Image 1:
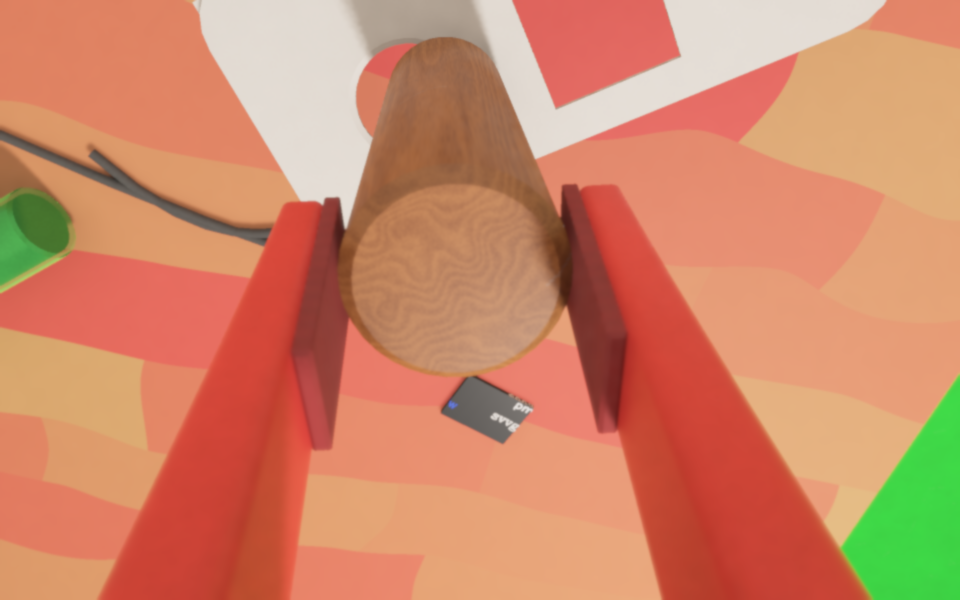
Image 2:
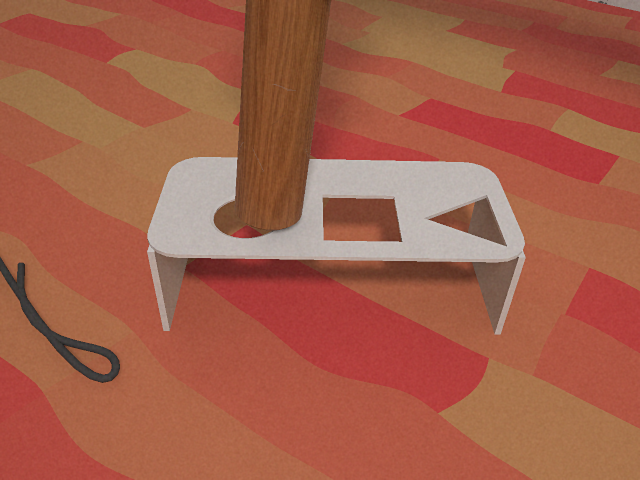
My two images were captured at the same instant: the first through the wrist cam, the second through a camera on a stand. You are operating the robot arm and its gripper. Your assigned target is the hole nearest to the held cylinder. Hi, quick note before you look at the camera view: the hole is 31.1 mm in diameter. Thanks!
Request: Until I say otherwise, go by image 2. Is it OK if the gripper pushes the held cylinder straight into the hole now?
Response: No. Swing the held cylinder's rear end 6° left, pivoting on its tip. Shift the held cylinder 0.95 cm left and 0.23 cm to the far side. Then slide it straight in.
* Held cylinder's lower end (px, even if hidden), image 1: (445, 95)
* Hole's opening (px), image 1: (411, 103)
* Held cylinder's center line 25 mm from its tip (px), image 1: (447, 117)
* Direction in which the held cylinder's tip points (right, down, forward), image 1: [-0.04, -0.43, 0.90]
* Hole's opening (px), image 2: (247, 215)
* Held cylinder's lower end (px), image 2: (268, 212)
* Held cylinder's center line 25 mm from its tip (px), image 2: (272, 165)
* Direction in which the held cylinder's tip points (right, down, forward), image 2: [-0.14, 0.80, 0.59]
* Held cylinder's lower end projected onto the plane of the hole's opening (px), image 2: (268, 217)
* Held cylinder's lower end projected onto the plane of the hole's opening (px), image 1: (446, 93)
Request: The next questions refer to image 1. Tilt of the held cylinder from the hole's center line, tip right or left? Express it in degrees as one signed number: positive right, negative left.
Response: -3
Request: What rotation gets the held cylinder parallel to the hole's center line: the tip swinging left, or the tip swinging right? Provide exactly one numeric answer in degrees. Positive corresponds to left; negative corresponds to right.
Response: -3
